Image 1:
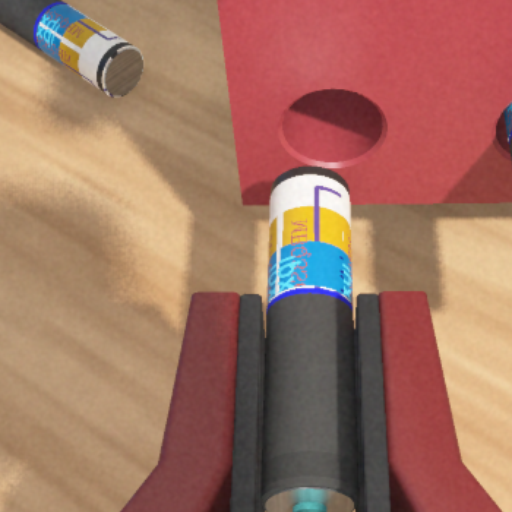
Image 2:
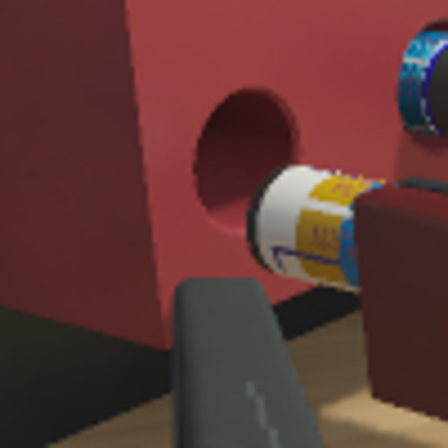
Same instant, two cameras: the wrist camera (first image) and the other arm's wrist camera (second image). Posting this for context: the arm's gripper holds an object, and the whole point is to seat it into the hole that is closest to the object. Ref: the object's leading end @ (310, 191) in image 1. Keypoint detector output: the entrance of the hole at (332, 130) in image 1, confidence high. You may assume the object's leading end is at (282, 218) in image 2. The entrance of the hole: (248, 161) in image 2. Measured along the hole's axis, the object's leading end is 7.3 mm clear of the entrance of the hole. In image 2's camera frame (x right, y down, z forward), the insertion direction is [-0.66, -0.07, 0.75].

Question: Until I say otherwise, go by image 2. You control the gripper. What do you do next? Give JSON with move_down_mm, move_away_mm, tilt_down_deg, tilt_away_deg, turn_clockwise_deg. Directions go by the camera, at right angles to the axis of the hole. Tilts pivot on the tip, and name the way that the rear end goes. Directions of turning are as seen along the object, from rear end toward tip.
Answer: {"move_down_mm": -4.7, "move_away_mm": 1.2, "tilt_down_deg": 0, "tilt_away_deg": 0, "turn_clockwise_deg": 0}
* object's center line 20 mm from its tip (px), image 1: (309, 317)
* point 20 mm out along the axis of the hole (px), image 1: (334, 249)
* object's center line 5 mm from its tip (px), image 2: (319, 226)
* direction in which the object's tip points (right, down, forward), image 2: [-0.66, -0.07, 0.75]
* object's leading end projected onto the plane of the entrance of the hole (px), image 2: (229, 206)
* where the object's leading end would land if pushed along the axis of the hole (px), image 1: (310, 150)

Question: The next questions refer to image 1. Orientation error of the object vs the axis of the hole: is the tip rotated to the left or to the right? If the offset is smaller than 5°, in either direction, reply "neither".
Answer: neither
